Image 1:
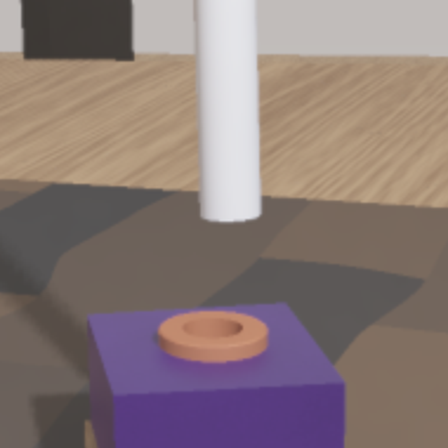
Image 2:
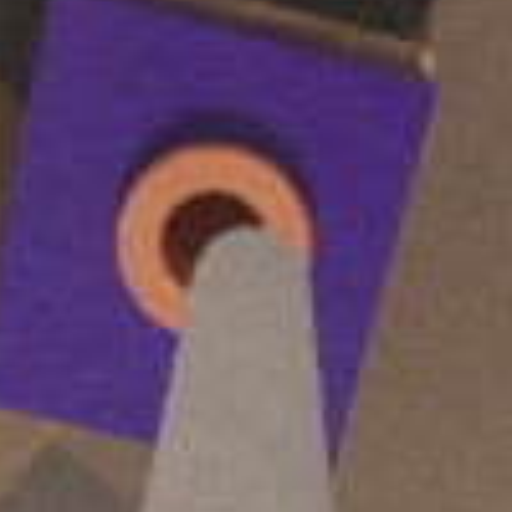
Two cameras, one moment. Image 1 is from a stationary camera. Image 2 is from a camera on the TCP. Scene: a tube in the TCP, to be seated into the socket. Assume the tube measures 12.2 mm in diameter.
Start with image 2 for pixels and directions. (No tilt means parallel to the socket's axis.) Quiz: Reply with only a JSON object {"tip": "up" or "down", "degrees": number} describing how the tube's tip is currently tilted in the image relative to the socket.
{"tip": "down", "degrees": 2}
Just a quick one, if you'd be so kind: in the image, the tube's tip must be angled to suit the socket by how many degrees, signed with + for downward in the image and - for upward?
-2°
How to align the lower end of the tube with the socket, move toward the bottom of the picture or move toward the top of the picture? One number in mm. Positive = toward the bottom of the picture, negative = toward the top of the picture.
0
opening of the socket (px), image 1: [212, 327]
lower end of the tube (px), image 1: [230, 214]
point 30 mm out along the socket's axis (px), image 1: [211, 191]
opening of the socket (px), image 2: [214, 245]
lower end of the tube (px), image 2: [250, 286]
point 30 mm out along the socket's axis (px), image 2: [207, 300]
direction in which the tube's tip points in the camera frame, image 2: [-0.04, -0.32, 0.95]
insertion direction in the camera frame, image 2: [-0.04, -0.36, 0.93]
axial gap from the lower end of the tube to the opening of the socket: 24 mm
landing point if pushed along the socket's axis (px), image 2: [252, 242]
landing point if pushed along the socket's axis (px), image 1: [231, 324]
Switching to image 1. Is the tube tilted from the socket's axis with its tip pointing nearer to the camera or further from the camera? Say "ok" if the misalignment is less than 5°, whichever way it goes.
ok
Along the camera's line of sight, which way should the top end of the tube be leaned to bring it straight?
Toward the camera
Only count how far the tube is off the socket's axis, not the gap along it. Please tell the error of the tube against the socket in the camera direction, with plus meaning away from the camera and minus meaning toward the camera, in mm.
+2 mm
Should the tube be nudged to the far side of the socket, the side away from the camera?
No
